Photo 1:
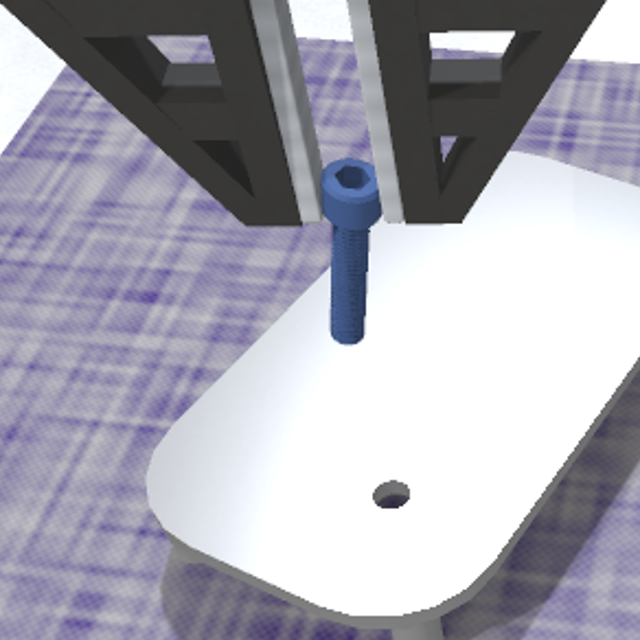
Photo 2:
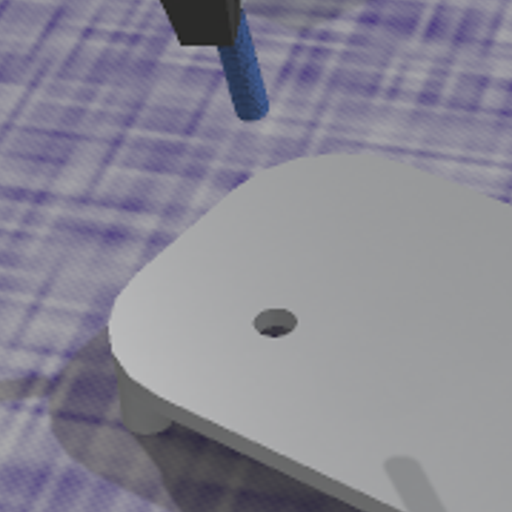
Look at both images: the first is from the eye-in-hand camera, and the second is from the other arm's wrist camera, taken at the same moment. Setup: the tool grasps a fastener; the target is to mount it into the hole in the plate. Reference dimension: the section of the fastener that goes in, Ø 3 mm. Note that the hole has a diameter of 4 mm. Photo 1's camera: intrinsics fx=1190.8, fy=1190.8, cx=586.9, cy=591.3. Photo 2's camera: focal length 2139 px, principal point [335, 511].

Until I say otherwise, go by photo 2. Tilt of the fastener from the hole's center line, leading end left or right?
right
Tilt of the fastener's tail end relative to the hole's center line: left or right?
left
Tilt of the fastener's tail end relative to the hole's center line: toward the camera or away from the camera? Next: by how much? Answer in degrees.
toward, 10 deg
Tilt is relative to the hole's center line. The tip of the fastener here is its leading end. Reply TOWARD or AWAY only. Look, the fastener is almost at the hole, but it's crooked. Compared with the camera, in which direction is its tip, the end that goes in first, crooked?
AWAY
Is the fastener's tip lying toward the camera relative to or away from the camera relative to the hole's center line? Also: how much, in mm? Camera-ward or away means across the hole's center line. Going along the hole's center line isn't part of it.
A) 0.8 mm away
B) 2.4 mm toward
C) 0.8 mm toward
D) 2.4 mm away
A
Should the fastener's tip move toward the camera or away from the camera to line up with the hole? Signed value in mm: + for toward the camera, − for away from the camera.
0.8
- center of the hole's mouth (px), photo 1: [391, 494]
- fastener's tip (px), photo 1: [347, 333]
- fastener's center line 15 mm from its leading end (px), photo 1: [351, 202]
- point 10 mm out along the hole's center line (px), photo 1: [377, 427]
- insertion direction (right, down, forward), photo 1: [0.00, 0.58, 0.81]
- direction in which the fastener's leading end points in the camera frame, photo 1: [-0.20, 0.48, 0.86]
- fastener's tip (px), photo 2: [252, 109]
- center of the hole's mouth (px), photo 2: [275, 322]
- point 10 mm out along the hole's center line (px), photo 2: [270, 235]
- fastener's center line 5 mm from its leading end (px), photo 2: [240, 66]
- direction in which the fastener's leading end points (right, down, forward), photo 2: [0.16, 0.54, 0.82]
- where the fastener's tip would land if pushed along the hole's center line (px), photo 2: [265, 317]
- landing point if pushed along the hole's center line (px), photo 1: [384, 502]
